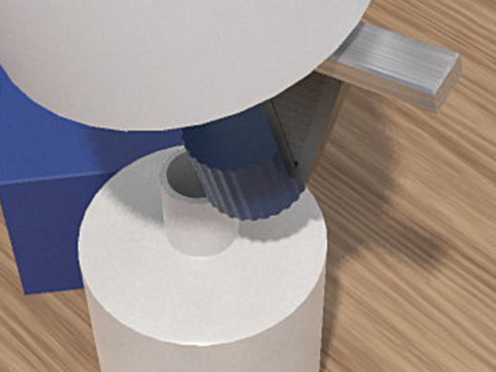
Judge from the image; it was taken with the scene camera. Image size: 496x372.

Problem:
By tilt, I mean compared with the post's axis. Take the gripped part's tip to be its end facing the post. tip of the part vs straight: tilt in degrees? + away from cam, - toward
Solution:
+5.0°

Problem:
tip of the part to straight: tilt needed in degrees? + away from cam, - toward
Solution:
-5.0°

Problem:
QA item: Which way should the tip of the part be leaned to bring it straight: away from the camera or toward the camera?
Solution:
The tip should be leaned 5.0° toward the camera.

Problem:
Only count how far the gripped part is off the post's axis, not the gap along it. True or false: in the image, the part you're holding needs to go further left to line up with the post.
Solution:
True

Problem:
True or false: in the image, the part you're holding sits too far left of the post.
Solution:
False

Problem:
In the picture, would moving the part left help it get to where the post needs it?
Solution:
Yes

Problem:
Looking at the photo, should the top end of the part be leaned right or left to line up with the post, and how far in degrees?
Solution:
Right, 11.5°

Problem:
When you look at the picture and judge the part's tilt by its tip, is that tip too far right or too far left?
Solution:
The tip is too far right.

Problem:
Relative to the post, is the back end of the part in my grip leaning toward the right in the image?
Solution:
No

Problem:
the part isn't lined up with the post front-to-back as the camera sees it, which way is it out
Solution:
forward, toward the camera

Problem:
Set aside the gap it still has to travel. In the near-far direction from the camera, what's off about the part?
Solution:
It's too near the camera.

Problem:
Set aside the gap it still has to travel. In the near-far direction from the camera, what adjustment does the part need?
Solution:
Move it farther from the camera.
